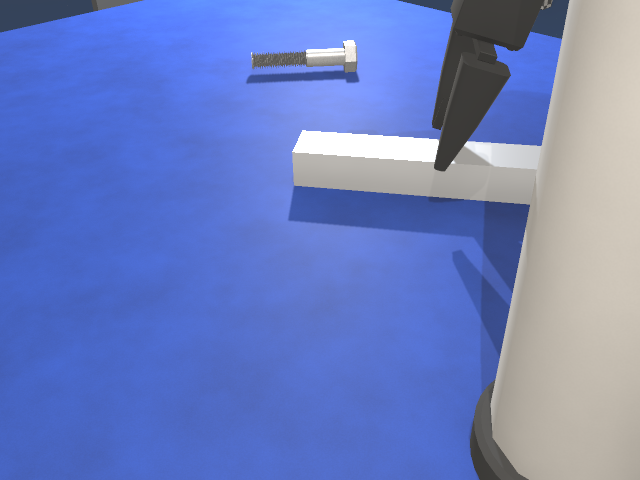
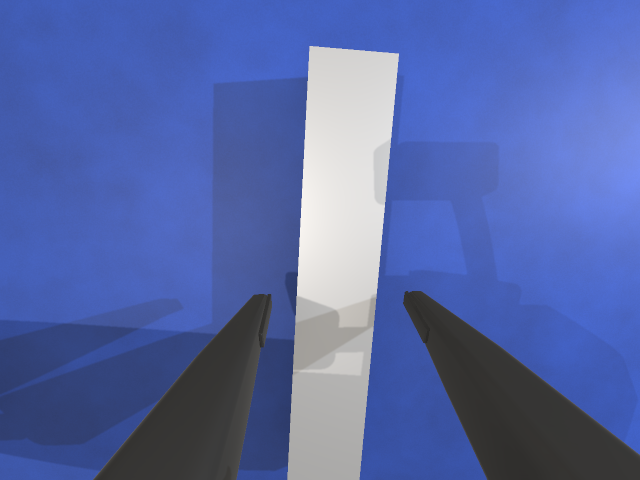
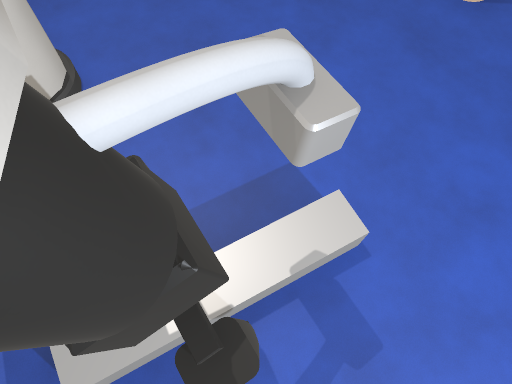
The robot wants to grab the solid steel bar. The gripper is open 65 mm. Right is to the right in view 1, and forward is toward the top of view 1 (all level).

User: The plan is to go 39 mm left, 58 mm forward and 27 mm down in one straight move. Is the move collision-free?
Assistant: No.
